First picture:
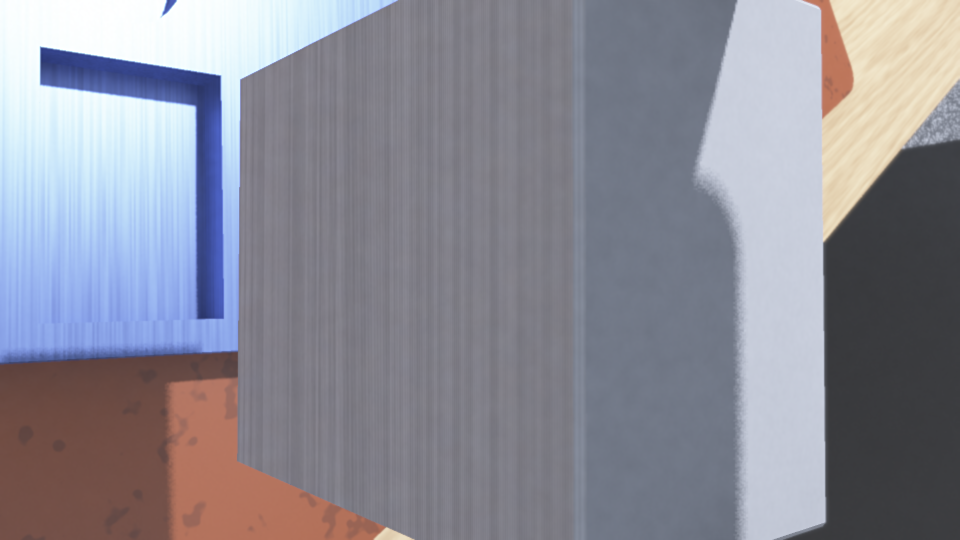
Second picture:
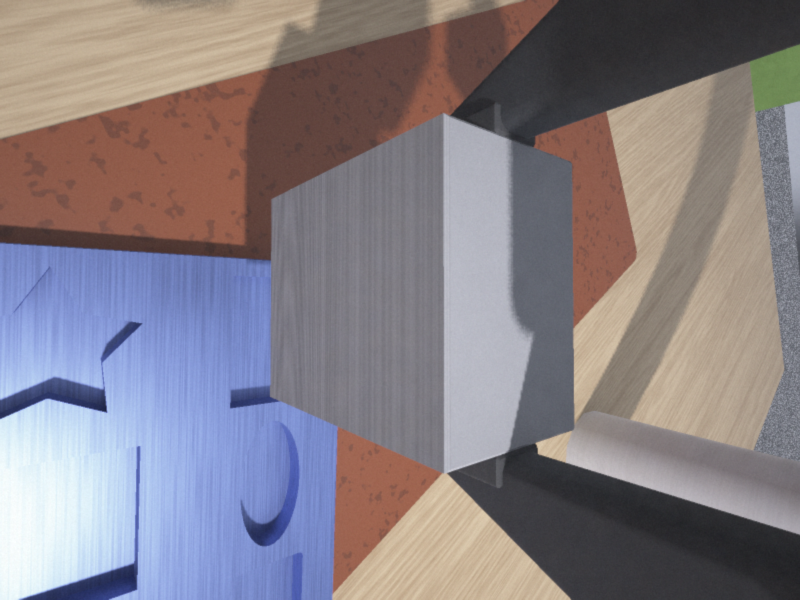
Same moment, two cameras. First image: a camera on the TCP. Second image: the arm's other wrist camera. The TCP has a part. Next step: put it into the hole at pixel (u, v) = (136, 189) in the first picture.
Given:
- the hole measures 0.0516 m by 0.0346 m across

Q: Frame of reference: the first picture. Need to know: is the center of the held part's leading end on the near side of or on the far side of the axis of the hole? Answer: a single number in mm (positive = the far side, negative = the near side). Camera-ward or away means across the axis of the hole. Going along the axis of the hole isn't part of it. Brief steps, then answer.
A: The first picture: leading end at (348, 270), hole at (136, 189)
The second picture: leading end at (327, 298), hole at (275, 340)
Let g be the gap along the axis, d the offset away from the first picture's camera, and s the offset downward in the first picture
s ≈ 22.1 mm
In the first picture it looks 19.7 mm out along the axis: 0.31 g + 0.93 d - 0.19 s = 19.7
In the second picture it looks 9.6 mm out along the axis: 0.39 g - 0.74 d - 0.55 s = 9.6
Solving: g = 64.0 mm, d = 4.4 mm
So: +4.4

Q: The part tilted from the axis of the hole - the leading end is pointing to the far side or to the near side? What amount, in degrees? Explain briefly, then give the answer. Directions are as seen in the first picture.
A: If it were straight, the part would be seen about 30° from end-on
It's seen about 29° from end-on
Its rear end leans 30 - 29 = 1° to the near side, so its leading end points to the far side
So: Far side, 1°

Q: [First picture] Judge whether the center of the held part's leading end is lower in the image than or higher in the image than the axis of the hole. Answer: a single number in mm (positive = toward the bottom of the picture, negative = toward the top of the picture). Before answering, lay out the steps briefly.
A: Leading end at (348, 270), hole at (136, 189)
Gap along the axis ≈ 64.2 mm
Pushed straight in, it lands at (192, 290)
Its miss has a component of 111.5 px toward the bottom of the picture
Scale that way ≈ 5.03 px/mm
Offset = 111.5 / 5.03 = 22.2 mm
So: +22.2

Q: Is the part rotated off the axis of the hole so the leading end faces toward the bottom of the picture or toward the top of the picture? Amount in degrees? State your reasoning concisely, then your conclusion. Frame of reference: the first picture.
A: Leading end at (348, 270)
50 mm back along its center line: (601, 264)
If it were straight, that would be at (604, 238)
The difference has a component of 23.5 px toward the bottom of the picture
At about 10.24 px/mm, that's 23.5 / 10.24 = 2.3 mm
Its rear end leans asin(2.3 / 50) = 3° that way, so its leading end points toward the top of the picture
So: Up, 3°
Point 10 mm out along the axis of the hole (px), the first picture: (152, 182)
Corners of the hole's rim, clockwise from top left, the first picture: (39, 45), (221, 75), (224, 318), (38, 323)
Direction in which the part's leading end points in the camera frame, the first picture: [-0.62, 0.02, 0.79]
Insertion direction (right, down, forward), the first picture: [-0.62, 0.07, 0.78]
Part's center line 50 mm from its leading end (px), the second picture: (458, 294)
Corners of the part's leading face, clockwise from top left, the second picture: (273, 202), (374, 217), (374, 379), (271, 393)
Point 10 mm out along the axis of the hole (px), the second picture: (284, 343)
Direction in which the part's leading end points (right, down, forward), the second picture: [-0.62, 0.02, 0.79]
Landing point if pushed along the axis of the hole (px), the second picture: (250, 291)
